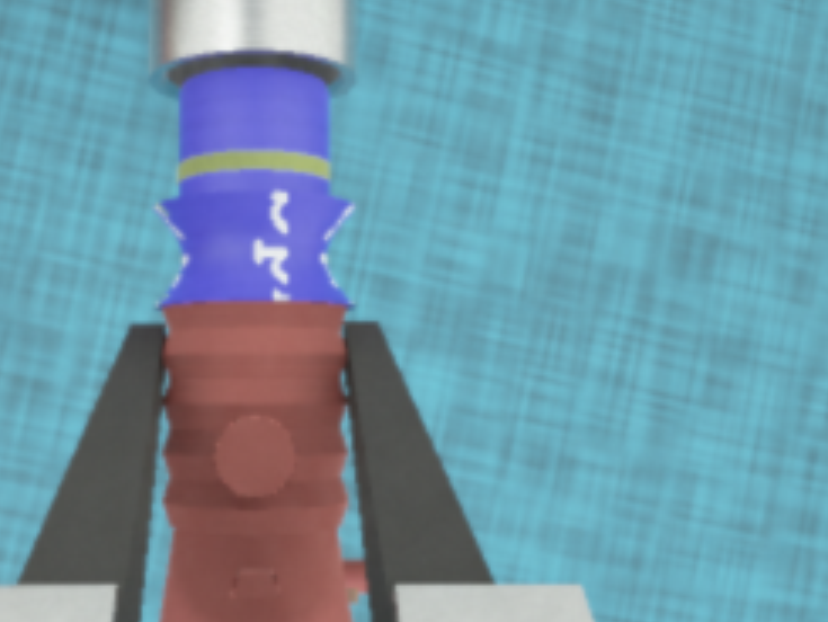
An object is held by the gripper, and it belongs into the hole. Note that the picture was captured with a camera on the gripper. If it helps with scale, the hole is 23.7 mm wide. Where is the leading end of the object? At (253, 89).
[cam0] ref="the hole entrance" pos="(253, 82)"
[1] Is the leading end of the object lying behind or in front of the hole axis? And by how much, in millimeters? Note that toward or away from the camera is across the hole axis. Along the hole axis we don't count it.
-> behind, 0.1 mm
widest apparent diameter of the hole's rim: 171 px
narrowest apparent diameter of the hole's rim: 50 px
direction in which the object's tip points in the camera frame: [0.00, -1.00, 0.04]
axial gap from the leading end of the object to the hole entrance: 0.9 mm
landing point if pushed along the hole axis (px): (253, 82)
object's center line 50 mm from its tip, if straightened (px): (254, 453)
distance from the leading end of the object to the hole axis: 0.1 mm
